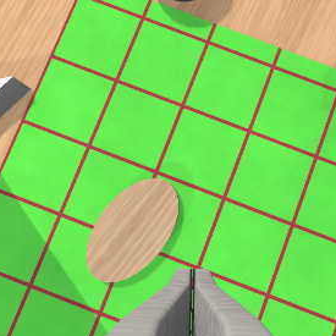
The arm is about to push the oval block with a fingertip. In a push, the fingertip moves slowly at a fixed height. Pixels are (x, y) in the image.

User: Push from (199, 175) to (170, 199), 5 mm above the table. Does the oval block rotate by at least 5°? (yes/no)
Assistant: no
